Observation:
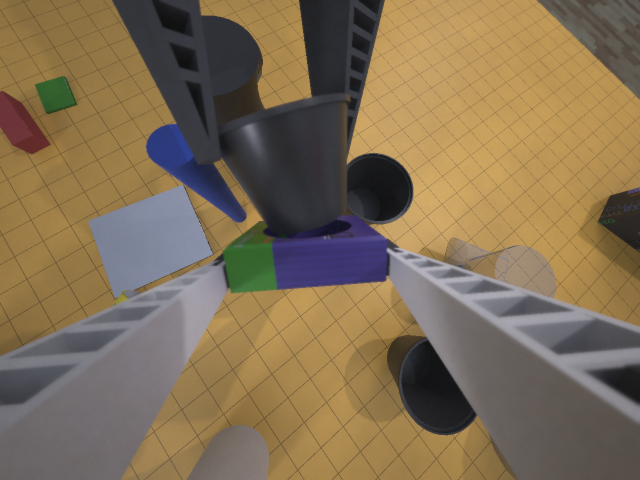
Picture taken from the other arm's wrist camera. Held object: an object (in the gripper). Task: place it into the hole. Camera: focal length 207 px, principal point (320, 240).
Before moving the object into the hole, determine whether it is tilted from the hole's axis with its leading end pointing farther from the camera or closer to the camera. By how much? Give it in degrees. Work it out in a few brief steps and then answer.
If it were straight, the object would be seen about 81° from end-on
It's seen about 72° from end-on
Its back end leans 81 - 72 = 9° closer to the camera, so its leading end points farther from the camera
Answer: 9 deg farther
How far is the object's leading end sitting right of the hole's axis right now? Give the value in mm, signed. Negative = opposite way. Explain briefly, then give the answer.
Leading end at (308, 215), hole at (307, 226)
Gap along the axis ≈ 5.8 mm
Pushed straight in, it lands at (308, 227)
Its miss has a component of 1.1 px right
Scale that way ≈ 2.05 px/mm
Offset = 1.1 / 2.05 = 0.5 mm
Answer: +0.5
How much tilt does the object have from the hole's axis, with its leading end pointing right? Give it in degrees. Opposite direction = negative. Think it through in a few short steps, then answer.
Leading end at (308, 215)
30 mm back along its center line: (287, 149)
If it were straight, that would be at (302, 147)
The difference has a component of 15.1 px left
At about 2.36 px/mm, that's 15.1 / 2.36 = 6.4 mm
Its back end leans asin(6.4 / 30) = 12° that way, so its leading end points right
Answer: +12
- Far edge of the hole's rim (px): (307, 219)
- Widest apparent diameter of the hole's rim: 89 px
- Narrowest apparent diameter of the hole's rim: 19 px
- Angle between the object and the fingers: 15 deg
